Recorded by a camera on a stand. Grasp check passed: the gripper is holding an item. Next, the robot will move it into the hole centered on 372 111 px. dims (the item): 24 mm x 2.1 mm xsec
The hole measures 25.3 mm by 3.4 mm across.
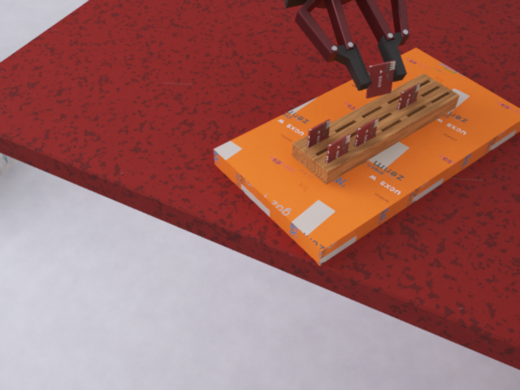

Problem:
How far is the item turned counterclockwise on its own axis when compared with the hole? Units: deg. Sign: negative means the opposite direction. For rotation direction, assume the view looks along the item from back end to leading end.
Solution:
-19
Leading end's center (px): (378, 95)
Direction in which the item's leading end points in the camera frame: [0.03, 0.73, 0.69]
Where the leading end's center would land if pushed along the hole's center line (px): (373, 119)
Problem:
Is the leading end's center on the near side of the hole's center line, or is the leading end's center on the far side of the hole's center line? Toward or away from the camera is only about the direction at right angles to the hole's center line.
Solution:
Near side
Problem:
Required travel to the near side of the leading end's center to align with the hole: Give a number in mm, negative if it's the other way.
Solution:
-11
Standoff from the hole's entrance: 28 mm
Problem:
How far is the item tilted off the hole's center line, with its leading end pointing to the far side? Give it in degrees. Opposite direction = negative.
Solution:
-3
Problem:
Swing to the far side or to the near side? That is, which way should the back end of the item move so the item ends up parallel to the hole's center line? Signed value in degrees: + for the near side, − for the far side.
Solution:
3
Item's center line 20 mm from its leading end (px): (380, 75)
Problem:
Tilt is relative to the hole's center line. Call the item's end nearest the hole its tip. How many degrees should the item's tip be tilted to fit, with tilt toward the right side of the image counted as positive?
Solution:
-3°
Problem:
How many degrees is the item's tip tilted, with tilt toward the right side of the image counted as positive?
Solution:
3°
